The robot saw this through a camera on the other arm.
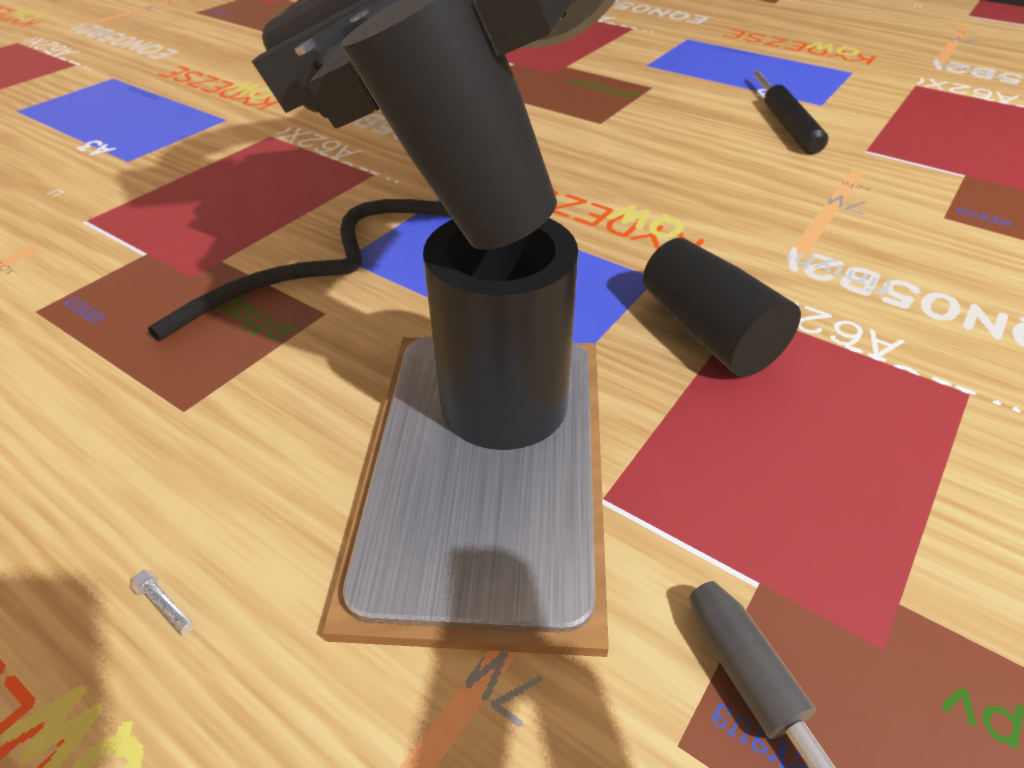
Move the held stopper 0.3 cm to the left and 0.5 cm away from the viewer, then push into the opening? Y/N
No. Tilt the held stopper's tail end 24° to the right and 5° toward the viewer, pivoting on its tip. Then make that move, and push it straight in.
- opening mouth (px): x=500, y=248
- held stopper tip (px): x=512, y=219
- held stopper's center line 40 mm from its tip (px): x=417, y=32
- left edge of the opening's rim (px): x=445, y=249
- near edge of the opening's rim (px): x=500, y=280
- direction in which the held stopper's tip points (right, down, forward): [0.42, 0.70, 0.58]
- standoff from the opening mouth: 1.0 cm
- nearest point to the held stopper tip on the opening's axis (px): x=499, y=207
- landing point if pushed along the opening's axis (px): x=512, y=261
